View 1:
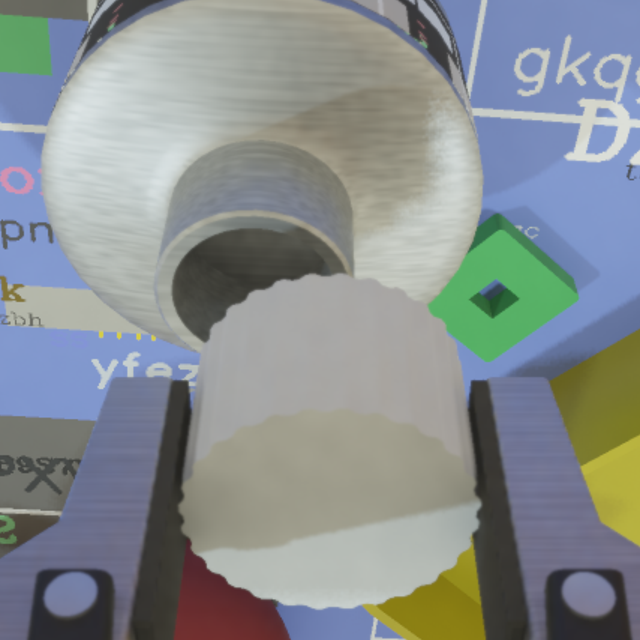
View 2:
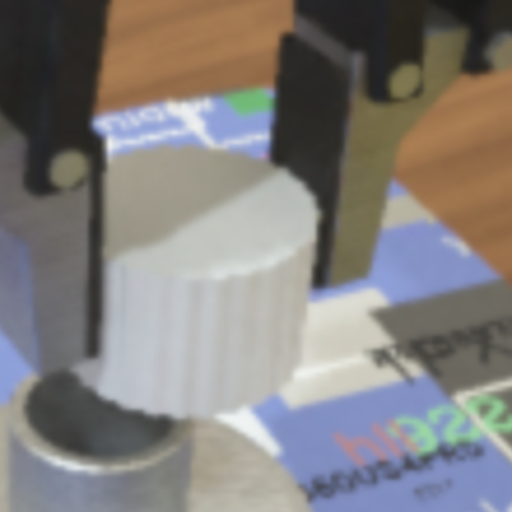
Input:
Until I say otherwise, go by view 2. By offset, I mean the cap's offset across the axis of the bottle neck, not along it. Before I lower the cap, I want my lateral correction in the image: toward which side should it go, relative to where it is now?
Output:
The left.
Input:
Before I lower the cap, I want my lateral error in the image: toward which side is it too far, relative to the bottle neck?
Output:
The right.
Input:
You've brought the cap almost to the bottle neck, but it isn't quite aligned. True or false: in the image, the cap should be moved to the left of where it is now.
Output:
True
